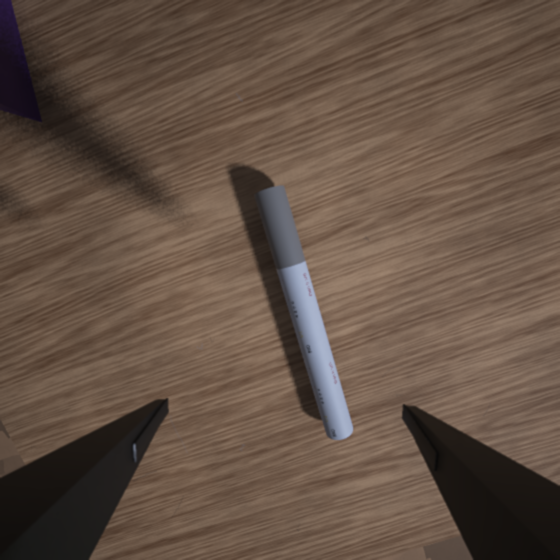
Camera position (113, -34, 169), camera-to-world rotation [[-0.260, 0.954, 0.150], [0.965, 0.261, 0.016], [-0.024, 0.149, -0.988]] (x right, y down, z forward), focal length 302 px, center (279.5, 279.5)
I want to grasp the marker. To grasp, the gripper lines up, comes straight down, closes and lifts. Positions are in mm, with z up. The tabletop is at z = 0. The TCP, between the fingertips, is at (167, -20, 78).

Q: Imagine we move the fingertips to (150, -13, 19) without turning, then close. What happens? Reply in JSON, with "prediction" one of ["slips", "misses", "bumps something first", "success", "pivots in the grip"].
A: {"prediction": "misses"}

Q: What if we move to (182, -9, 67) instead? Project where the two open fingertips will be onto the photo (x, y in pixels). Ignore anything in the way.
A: (200, 430) and (407, 436)
